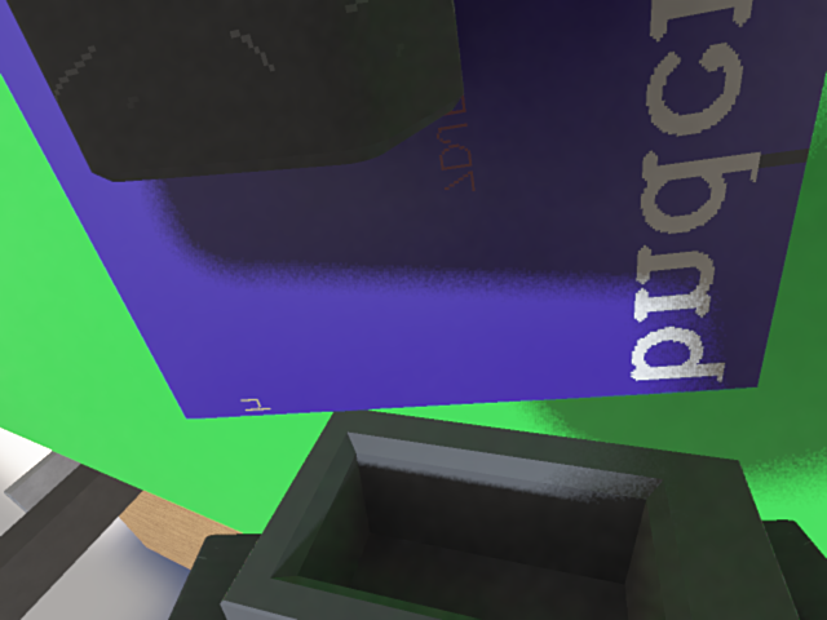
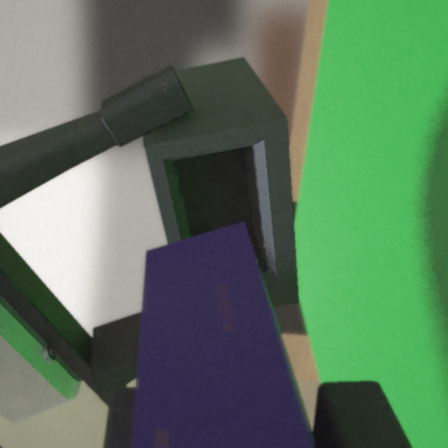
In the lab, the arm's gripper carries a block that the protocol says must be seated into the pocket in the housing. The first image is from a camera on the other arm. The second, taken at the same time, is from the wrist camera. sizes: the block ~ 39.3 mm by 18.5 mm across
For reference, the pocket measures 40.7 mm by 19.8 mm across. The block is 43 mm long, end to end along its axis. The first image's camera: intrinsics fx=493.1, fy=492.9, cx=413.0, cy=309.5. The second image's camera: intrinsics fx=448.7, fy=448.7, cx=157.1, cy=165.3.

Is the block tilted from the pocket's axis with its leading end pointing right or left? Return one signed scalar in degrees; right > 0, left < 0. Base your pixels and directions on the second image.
1
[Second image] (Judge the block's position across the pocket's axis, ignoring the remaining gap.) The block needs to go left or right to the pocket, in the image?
Right
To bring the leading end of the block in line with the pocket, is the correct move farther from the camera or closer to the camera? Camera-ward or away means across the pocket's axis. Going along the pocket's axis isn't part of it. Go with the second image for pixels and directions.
Farther
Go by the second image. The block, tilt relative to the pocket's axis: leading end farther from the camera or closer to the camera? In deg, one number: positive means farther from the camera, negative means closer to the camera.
6
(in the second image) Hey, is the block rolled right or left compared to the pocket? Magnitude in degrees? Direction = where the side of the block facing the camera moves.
8° left
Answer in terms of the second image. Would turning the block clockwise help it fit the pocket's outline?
Yes.
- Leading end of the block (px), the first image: [449, 338]
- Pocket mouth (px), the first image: [480, 525]
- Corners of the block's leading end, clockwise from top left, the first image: [278, 307], [656, 270], [737, 389], [202, 418]
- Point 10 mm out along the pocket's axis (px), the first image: [480, 468]
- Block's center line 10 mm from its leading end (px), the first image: [431, 228]
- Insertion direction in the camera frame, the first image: [0.07, 0.86, 0.50]
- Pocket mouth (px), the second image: [225, 225]
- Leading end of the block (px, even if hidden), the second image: [225, 314]
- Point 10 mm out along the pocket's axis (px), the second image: [231, 250]
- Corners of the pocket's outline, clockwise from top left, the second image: [172, 164], [256, 149], [269, 276], [199, 288]
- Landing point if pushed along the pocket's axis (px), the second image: [206, 222]
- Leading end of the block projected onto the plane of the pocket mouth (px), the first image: [456, 556]
